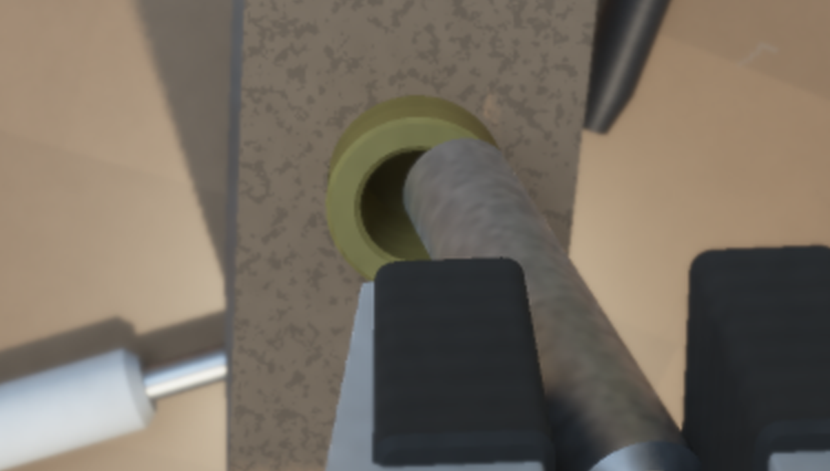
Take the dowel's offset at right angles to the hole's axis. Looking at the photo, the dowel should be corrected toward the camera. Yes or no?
No

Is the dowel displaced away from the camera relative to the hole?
No

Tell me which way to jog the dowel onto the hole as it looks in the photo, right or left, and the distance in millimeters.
Left, 2.8 millimeters

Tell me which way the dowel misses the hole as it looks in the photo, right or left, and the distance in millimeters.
Right, 2.8 millimeters

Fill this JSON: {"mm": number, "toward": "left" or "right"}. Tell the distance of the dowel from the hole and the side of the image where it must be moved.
{"mm": 2.8, "toward": "left"}

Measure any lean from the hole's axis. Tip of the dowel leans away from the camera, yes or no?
No

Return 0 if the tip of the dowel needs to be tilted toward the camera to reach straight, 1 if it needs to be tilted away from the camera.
1

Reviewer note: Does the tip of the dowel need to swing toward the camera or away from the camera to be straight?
The tip needs to swing 15° away from the camera.

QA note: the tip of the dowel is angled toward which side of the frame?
Left

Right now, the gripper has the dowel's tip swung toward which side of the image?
Left

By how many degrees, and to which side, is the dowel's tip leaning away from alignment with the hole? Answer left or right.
13 degrees, left
